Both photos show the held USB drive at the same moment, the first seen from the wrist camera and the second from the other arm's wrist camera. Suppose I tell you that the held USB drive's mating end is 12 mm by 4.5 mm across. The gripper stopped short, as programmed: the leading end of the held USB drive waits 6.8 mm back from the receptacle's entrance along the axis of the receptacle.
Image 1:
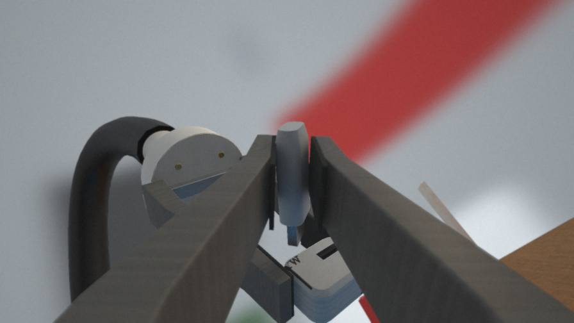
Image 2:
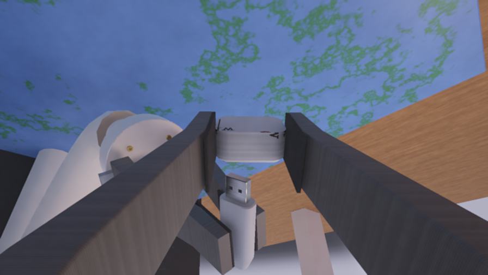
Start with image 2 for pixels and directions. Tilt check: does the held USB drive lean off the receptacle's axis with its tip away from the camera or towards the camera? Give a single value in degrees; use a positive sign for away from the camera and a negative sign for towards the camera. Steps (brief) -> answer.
Tip at (238, 177)
50 mm back along its center line: (236, 258)
If it were straight, that would be at (237, 255)
The difference has a component of 3.1 px towards the camera
At about 1.49 px/mm, that's 3.1 / 1.49 = 2.1 mm
Its rear end leans asin(2.1 / 50) = 2° that way, so its tip points away from the camera
So: +2

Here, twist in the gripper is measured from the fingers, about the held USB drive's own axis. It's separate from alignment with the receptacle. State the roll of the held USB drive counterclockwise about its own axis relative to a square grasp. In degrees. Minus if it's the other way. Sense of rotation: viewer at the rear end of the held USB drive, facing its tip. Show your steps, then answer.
Across its tip, its midline runs from (227, 173) to (248, 180)
Square in the fingers, that would run from (230, 172) to (246, 182)
So it's rolled about 19° clockwise
So: -19

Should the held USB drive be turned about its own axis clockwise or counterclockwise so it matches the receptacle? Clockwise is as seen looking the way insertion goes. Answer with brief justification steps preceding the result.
Across its tip, its midline runs from (227, 173) to (248, 180)
Matched to the receptacle, that would run from (225, 177) to (250, 177)
So it's rolled about 33° counterclockwise
So: clockwise

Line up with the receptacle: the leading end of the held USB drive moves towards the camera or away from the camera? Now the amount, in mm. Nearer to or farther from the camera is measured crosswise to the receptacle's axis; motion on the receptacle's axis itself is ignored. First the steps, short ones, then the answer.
Image 2: tip at (238, 177), receptacle at (259, 155)
Image 1: tip at (296, 238), receptacle at (329, 251)
Let g be the gap along the axis, d the offset away from image 2's camera, and s the offset to the right in image 2
s ≈ -10.2 mm
In image 2 it looks 10.8 mm out along the axis: 0.9 g - 0.43 d - 0.02 s = 10.8
In image 1 it looks -14.7 mm across the axis (right is positive): 0.79 d + 0.61 s = -14.7
Solving: g = 6.6 mm, d = -10.7 mm
So: away, 10.7 mm
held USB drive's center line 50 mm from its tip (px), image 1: (291, 129)
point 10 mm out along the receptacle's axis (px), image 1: (330, 232)
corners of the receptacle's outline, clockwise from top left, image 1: (315, 254), (334, 242), (342, 247), (323, 260)
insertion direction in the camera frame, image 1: [0.02, 0.92, 0.39]
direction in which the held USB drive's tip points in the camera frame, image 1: [0.05, 0.93, 0.36]
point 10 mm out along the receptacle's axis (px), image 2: (258, 172)
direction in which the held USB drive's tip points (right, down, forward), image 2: [0.02, -0.95, -0.32]
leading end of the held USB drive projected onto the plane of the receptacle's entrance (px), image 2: (238, 164)
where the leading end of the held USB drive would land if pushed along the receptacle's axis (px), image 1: (296, 250)

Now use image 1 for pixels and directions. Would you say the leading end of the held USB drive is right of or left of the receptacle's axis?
left

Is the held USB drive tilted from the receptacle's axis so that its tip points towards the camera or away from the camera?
towards

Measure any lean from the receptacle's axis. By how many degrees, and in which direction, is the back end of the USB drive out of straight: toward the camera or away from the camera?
2°, away from the camera
